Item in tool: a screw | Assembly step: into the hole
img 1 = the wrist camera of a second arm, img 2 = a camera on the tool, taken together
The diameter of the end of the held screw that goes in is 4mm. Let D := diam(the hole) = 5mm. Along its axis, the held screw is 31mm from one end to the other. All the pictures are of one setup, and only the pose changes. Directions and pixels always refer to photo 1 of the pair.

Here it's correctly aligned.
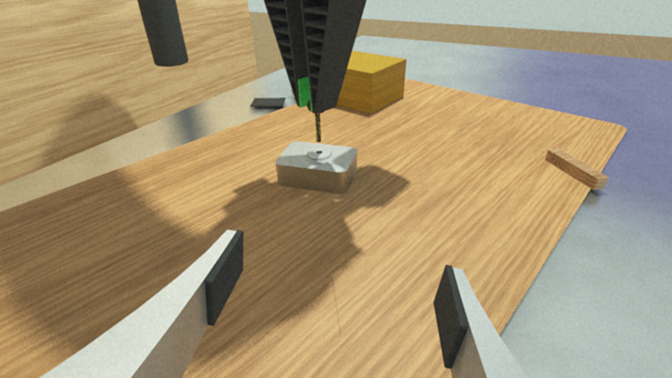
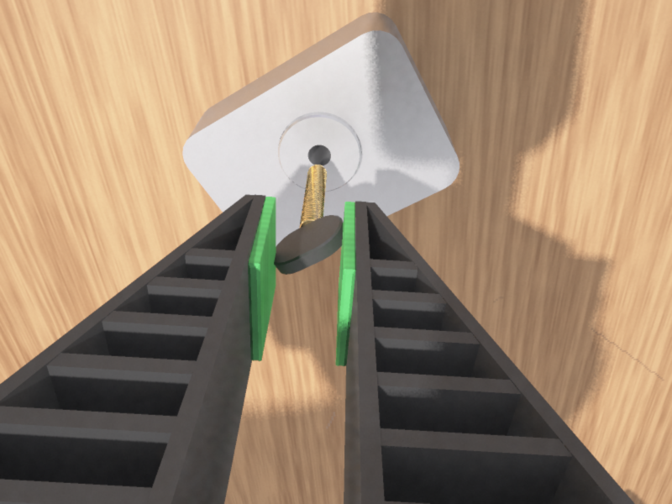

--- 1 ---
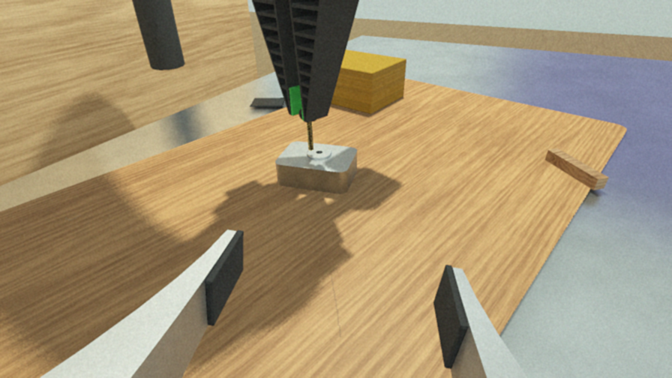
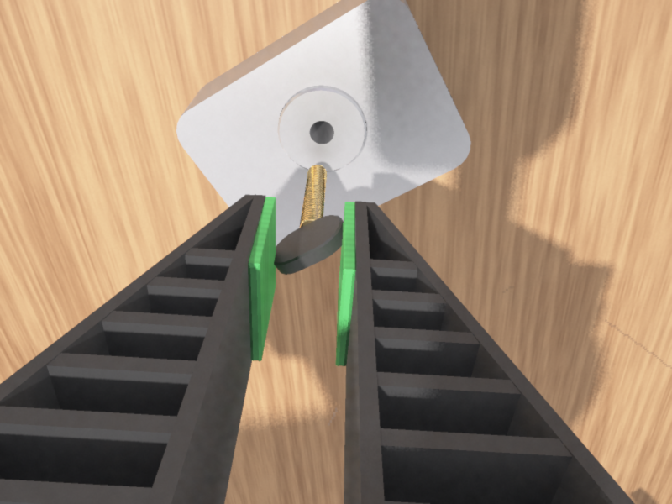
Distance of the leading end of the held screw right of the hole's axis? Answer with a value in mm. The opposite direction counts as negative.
-6

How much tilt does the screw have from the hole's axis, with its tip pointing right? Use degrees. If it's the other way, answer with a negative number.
0

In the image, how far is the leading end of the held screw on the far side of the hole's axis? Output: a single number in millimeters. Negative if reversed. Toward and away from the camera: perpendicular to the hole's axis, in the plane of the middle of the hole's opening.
-4

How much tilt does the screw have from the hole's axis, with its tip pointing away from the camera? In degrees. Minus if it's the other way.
0

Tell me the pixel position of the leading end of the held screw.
(311, 149)

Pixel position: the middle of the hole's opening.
(319, 152)

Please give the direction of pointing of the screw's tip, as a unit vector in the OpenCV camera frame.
[0.02, 0.84, 0.55]
